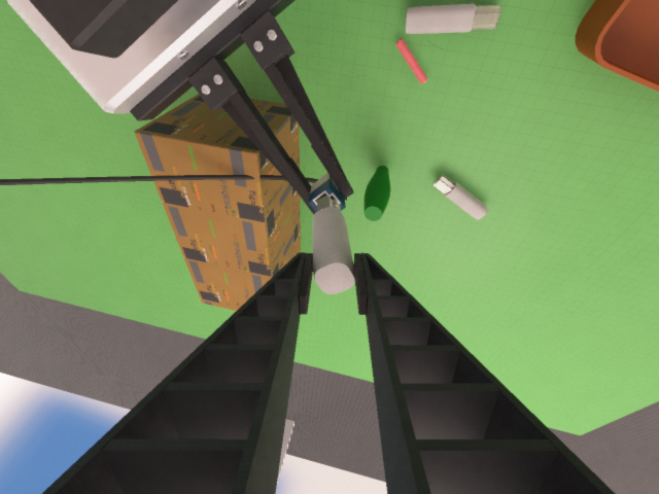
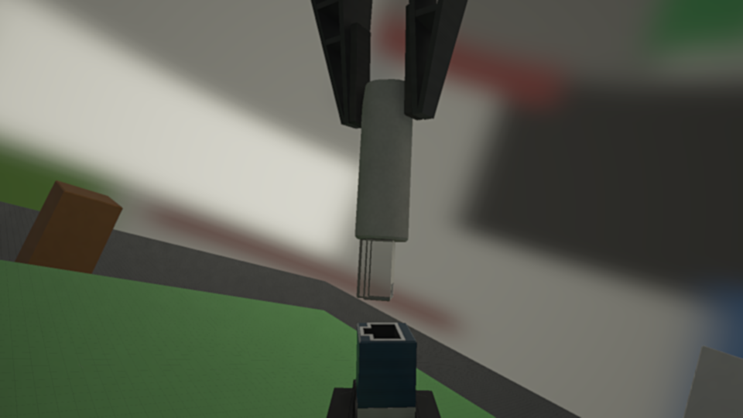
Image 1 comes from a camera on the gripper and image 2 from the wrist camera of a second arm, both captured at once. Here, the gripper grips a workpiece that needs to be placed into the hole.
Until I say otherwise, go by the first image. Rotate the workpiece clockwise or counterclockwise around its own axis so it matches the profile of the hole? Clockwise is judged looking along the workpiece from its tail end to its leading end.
counterclockwise

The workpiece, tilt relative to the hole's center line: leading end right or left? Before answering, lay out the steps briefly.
Leading end at (327, 206)
50 mm back along its center line: (333, 267)
If it were straight, that would be at (326, 252)
The difference has a component of 7.2 px right
At about 2.76 px/mm, that's 7.2 / 2.76 = 2.6 mm
Its tail end leans asin(2.6 / 50) = 3° that way, so its leading end points left
Final answer: left

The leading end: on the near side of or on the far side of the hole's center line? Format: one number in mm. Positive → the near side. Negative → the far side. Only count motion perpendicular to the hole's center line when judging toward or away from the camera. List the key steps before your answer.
The first image: leading end at (327, 206), hole at (326, 205)
The second image: leading end at (378, 298), hole at (384, 331)
Let g be the gap along the axis, d the offset away from the first image's camera, and s the offset to the right in the first image
s ≈ 0.5 mm
In the first image it looks 0.6 mm out along the axis: 0.32 g + 0.95 d = 0.6
In the second image it looks 7.9 mm out along the axis: 0.95 g + 0.26 d + 0.17 s = 7.9
Solving: g = 8.9 mm, d = -2.4 mm
Final answer: 2.4

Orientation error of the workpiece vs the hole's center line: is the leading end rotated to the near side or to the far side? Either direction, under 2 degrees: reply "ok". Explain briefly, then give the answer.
Leading end at (327, 206)
50 mm back along its center line: (333, 267)
If it were straight, that would be at (326, 252)
The difference has a component of 15.2 px to the far side
At about 2.42 px/mm, that's 15.2 / 2.42 = 6.3 mm
Its tail end leans asin(6.3 / 50) = 7° that way, so its leading end points to the near side
Final answer: near side
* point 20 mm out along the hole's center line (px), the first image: (326, 218)
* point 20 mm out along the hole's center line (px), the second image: (386, 254)
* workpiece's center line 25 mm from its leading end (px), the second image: (383, 202)
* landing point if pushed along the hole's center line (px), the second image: (378, 333)
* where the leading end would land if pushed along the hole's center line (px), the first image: (328, 200)
